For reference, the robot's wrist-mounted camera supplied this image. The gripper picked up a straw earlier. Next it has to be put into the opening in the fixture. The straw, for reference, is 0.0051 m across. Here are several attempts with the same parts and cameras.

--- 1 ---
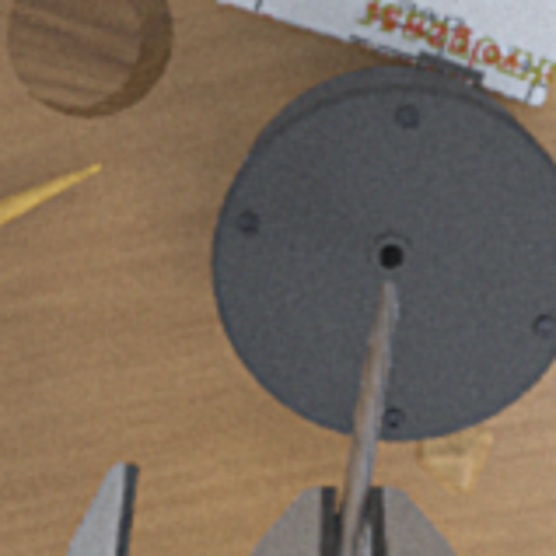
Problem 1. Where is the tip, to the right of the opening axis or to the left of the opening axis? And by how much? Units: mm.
Left, 1.6 mm

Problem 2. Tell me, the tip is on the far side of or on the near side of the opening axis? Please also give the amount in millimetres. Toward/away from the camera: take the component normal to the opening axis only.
Far side, 3.0 mm

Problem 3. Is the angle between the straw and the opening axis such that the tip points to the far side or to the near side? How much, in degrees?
Near side, 19°

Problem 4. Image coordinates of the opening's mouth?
(391, 256)

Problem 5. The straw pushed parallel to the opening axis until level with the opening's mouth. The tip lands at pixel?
(386, 269)

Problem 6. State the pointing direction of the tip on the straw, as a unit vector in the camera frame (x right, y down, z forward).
[0.12, -0.74, 0.66]

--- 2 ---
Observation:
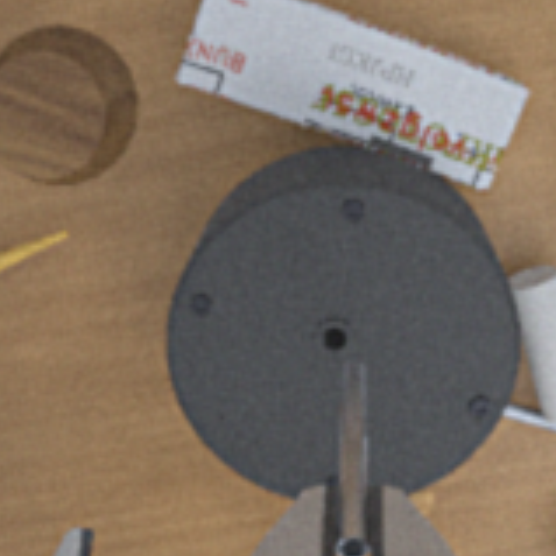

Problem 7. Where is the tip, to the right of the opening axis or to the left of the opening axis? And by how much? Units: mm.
Right, 4.8 mm

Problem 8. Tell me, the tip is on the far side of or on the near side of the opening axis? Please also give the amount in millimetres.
Near side, 0.2 mm

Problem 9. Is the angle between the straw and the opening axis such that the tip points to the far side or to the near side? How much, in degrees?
Far side, 1°

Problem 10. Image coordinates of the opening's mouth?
(334, 339)

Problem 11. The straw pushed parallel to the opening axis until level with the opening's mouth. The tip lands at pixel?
(353, 339)

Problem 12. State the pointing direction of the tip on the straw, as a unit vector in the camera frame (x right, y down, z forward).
[0.00, -0.47, 0.88]

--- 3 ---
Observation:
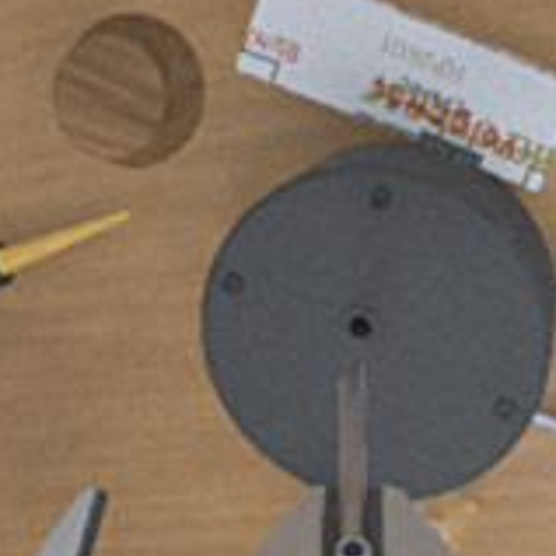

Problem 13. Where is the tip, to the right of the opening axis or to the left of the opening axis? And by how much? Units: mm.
Right, 2.5 mm

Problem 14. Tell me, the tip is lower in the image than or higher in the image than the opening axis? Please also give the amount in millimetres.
Lower, 3.2 mm

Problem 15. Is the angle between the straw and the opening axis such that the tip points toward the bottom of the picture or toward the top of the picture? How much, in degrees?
Up, 2°

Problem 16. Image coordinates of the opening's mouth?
(359, 327)

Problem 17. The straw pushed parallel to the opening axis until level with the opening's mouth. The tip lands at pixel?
(369, 340)

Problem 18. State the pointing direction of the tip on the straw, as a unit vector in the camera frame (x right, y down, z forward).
[0.00, -0.48, 0.88]

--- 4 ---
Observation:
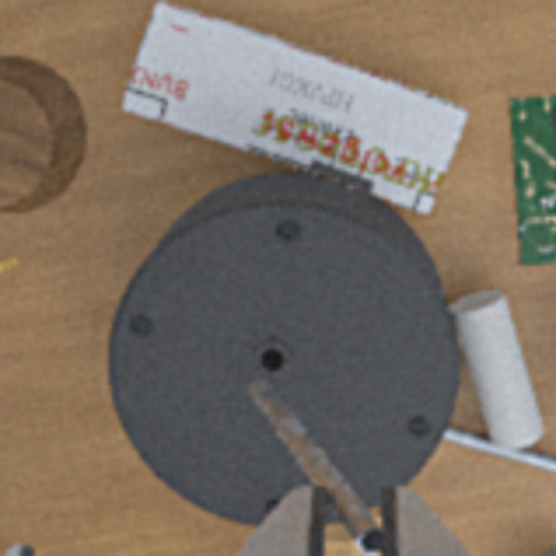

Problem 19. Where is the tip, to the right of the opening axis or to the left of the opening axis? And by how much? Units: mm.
Left, 1.3 mm

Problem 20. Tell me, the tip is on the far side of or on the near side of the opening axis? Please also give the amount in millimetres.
Near side, 0.4 mm

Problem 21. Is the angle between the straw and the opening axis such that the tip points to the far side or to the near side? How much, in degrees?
Far side, 6°

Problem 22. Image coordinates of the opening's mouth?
(272, 360)

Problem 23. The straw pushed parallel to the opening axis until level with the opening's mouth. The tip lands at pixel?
(267, 357)

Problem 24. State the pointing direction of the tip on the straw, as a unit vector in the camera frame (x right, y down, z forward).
[-0.32, -0.39, 0.86]

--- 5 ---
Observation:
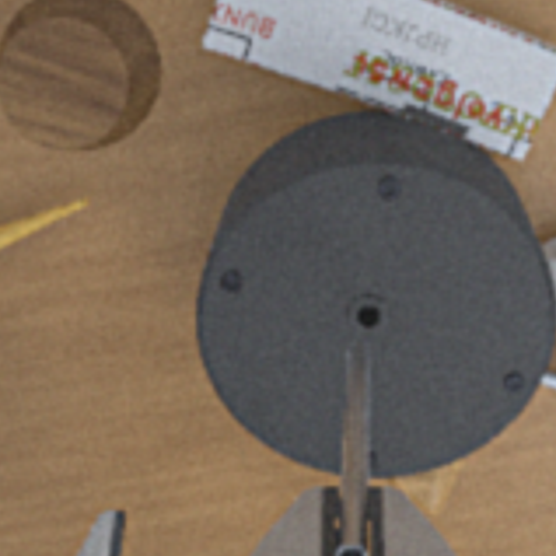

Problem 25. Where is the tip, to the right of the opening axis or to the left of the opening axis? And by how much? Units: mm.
Left, 2.3 mm

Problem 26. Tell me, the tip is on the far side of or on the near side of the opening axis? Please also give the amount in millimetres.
0.0 mm

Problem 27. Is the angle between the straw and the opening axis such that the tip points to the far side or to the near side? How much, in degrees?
Far side, 1°

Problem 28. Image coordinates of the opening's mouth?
(369, 316)

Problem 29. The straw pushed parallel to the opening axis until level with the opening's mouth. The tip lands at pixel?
(359, 317)

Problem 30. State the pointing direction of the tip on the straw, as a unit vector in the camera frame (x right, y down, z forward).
[0.02, -0.54, 0.84]
